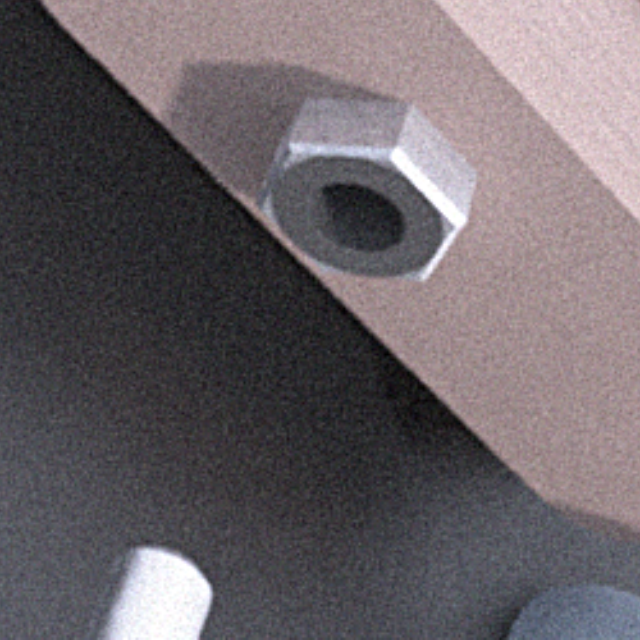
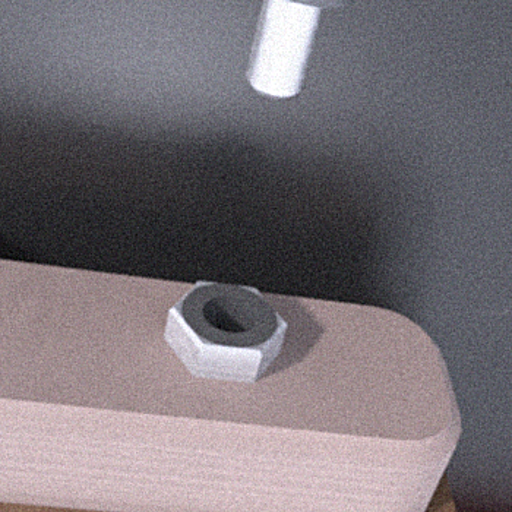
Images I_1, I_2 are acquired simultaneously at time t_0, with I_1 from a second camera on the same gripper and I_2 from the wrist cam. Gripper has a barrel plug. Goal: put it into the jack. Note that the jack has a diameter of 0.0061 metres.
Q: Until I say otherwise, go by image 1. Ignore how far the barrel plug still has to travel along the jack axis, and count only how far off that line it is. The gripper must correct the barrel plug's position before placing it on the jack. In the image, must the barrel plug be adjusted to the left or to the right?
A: To the right

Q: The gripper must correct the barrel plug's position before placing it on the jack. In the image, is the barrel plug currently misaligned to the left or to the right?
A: To the left

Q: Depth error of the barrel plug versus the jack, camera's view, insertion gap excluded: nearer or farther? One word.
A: farther
